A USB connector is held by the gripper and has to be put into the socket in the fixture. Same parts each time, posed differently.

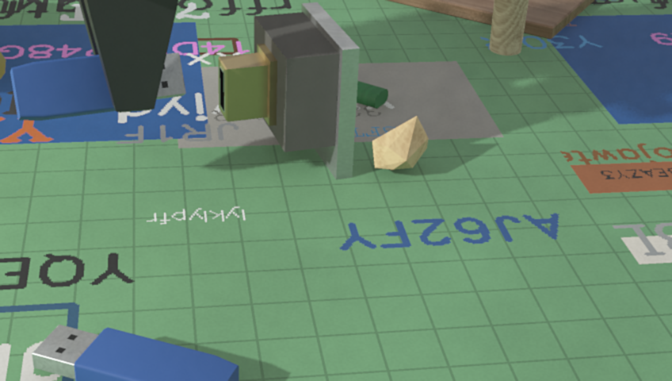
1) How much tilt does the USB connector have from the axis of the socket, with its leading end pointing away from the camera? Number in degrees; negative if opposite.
3
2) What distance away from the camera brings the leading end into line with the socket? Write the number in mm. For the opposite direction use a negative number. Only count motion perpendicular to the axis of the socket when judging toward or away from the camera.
14
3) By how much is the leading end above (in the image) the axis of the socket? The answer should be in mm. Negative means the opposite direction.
6
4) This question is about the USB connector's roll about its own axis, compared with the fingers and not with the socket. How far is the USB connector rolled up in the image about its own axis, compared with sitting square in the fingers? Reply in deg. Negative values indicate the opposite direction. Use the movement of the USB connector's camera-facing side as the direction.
28
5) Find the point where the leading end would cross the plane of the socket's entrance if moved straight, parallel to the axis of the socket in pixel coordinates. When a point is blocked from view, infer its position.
(230, 69)
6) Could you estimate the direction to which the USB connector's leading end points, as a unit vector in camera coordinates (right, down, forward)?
[0.92, -0.15, 0.35]

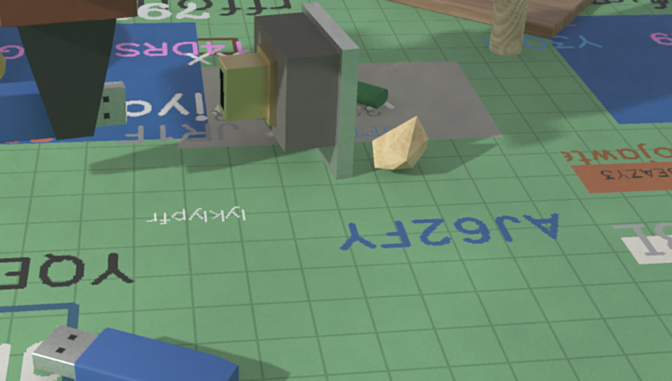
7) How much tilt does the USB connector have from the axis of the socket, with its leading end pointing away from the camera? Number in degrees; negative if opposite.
0
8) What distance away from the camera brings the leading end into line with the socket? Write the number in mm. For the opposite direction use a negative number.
2
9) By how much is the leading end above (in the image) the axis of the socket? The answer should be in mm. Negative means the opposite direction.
-1
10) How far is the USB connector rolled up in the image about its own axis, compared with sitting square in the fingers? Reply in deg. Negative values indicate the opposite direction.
3
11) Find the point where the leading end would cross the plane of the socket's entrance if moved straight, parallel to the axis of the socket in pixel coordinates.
(224, 92)
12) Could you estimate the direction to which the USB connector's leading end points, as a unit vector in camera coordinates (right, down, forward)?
[0.94, -0.11, 0.31]
